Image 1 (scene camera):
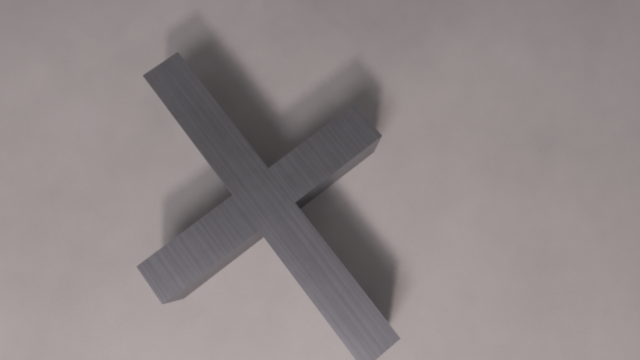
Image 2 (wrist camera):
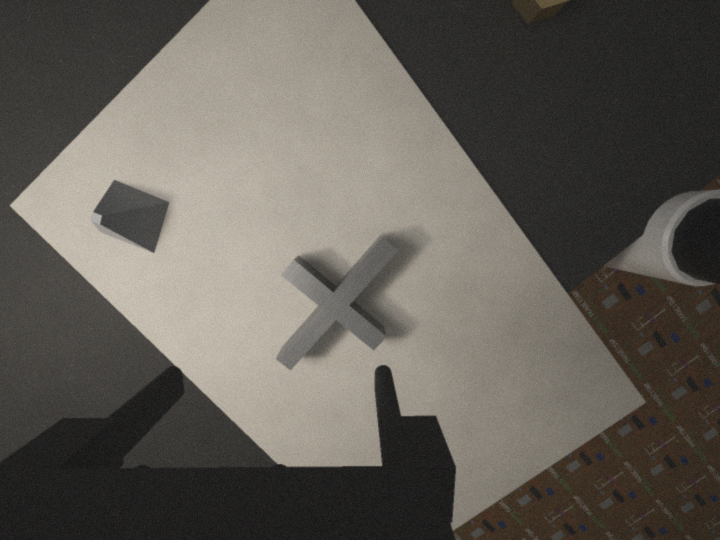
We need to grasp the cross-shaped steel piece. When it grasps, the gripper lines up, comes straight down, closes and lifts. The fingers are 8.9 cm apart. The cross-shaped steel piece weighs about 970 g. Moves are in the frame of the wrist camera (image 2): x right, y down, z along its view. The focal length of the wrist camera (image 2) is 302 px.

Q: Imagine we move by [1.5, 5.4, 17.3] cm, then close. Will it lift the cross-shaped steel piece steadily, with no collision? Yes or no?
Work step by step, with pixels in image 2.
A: Open fingertips: [295, 371] and [381, 371]
Their height above the table: 0.7 cm
Way in: clear.
Between the pads: nothing. They close 0.5 cm to the side of it.
Answer: No

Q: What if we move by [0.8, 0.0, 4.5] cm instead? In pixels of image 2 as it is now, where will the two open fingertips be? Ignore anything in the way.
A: [239, 354] and [383, 353]

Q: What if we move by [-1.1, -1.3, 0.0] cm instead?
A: [160, 353] and [350, 352]

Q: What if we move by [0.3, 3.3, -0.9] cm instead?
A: [177, 466] and [381, 464]

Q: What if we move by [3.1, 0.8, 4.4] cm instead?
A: [276, 367] and [421, 366]

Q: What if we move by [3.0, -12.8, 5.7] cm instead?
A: [279, 154] and [415, 155]

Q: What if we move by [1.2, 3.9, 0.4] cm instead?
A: [213, 459] and [398, 457]

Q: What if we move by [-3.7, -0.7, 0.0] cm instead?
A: [105, 365] and [296, 364]

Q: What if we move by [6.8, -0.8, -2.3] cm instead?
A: [324, 382] and [551, 381]
